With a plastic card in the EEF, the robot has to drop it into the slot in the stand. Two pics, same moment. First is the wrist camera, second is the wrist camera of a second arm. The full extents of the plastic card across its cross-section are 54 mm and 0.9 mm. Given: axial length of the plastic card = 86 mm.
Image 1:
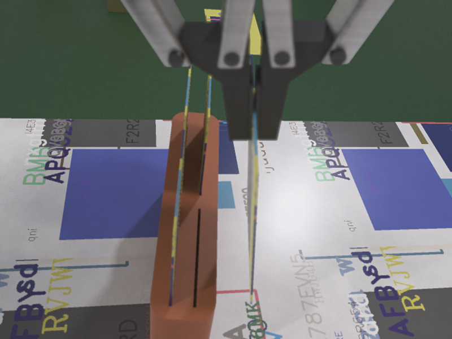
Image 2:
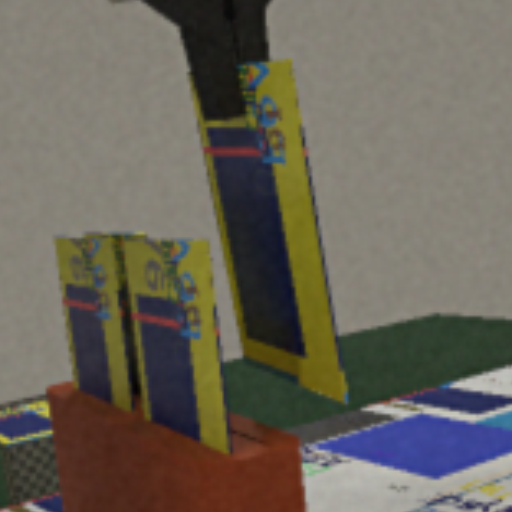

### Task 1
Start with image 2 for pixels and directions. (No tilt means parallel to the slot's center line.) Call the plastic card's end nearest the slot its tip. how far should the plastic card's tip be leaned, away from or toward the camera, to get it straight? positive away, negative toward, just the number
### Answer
-8°

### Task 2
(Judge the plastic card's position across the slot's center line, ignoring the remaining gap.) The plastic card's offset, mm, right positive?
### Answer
20.9 mm

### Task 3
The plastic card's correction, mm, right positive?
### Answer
-20.9 mm

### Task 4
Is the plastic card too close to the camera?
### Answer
No.

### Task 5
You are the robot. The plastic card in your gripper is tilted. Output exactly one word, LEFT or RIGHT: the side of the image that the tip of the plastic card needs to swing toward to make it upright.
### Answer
LEFT

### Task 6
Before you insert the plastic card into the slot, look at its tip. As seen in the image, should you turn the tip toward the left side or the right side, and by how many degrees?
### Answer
The left side, 5 degrees
